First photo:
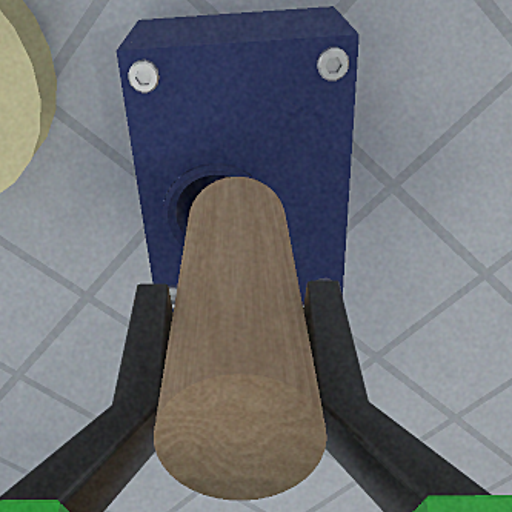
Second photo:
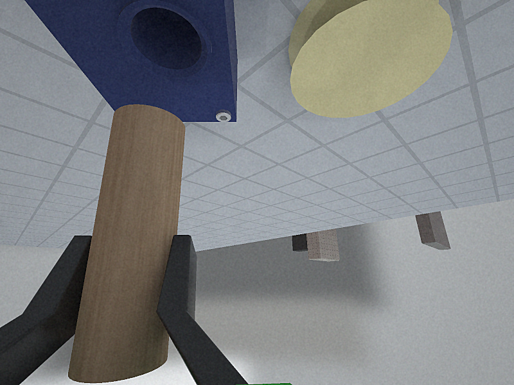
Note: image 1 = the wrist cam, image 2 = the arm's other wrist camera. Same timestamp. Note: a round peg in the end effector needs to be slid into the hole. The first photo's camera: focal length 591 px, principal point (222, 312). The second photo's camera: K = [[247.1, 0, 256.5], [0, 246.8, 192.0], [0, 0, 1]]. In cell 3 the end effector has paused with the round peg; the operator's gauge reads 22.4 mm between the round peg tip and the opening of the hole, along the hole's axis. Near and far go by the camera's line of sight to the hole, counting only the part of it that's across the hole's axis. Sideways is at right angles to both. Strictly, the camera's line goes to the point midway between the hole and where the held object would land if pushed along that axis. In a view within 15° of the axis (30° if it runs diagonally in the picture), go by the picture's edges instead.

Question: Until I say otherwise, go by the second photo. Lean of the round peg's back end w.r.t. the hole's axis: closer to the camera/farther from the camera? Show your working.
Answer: If it were straight, the round peg would be seen about 57° from end-on
It's seen about 60° from end-on
Its back end leans 60 - 57 = 3° farther from the camera, so its tip points closer to the camera
Answer: farther

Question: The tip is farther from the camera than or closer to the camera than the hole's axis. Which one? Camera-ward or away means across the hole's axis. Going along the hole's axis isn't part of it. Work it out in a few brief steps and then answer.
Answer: The second photo: tip at (151, 124), hole at (166, 46)
The first photo: tip at (237, 223), hole at (216, 217)
Let g be the gap along the axis, d the offset away from the second photo's camera, and s the offset to the right in the second photo
s ≈ -1.1 mm
In the second photo it looks 23.0 mm out along the axis: 0.67 g + 0.74 d + 0.01 s = 23.0
In the first photo it looks 1.2 mm out along the axis: 0.44 g - 0.85 d - 0.29 s = 1.2
Solving: g = 22.6 mm, d = 10.7 mm
Answer: farther

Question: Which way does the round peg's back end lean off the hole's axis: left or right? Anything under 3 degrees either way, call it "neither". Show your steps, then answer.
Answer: Tip at (151, 124)
50 mm back along its center line: (130, 294)
If it were straight, that would be at (124, 295)
The difference has a component of 5.6 px right
At about 4.41 px/mm, that's 5.6 / 4.41 = 1.3 mm
Its back end leans asin(1.3 / 50) = 1° that way, so its tip points left
Answer: neither
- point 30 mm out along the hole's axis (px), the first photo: (213, 279)
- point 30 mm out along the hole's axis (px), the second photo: (154, 128)
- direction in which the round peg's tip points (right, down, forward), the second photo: [-0.01, -0.96, 0.29]
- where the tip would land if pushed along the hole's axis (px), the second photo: (159, 70)
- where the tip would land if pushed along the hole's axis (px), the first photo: (236, 182)
